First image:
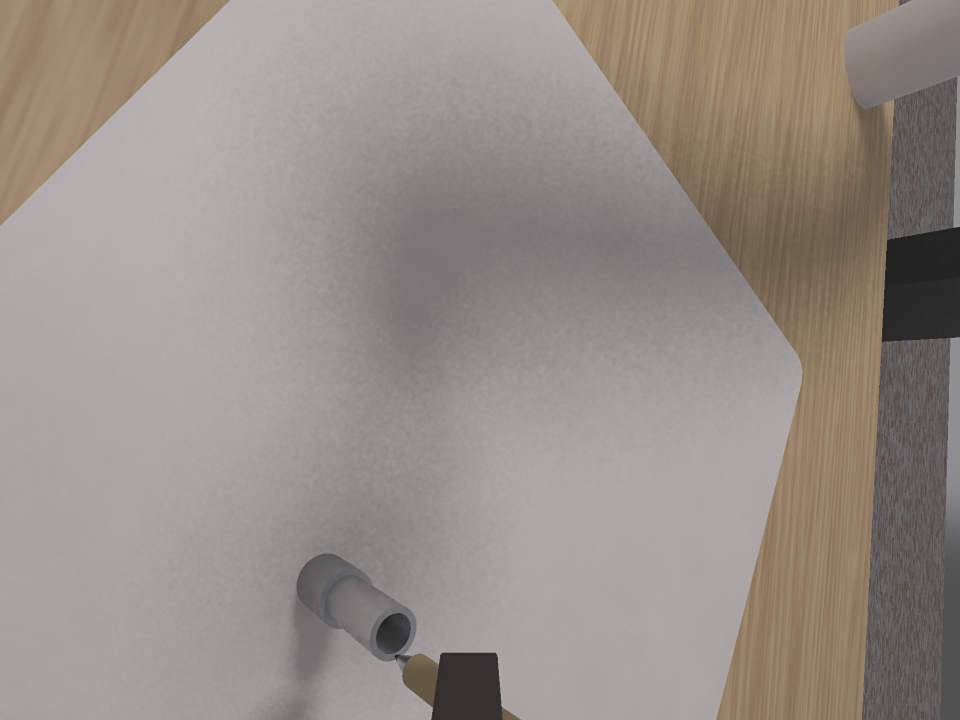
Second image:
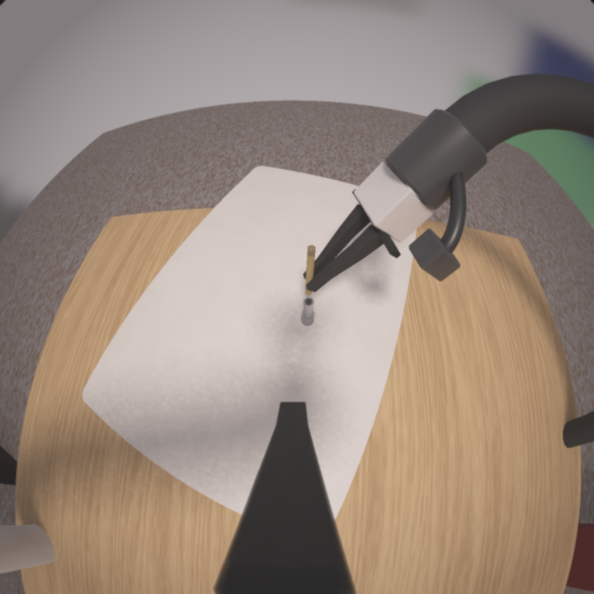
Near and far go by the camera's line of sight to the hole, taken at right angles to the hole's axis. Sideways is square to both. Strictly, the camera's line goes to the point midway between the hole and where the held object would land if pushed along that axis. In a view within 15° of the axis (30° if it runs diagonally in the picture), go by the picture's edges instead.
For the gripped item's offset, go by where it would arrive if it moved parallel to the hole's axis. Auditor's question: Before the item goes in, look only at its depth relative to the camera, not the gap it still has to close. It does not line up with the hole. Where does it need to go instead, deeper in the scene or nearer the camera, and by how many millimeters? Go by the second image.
Nearer the camera, 5.3 mm
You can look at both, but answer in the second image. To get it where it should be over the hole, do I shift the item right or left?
right
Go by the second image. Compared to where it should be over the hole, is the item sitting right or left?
left
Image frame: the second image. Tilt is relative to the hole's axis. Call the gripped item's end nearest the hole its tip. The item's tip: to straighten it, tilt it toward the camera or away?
Toward, by 2°.
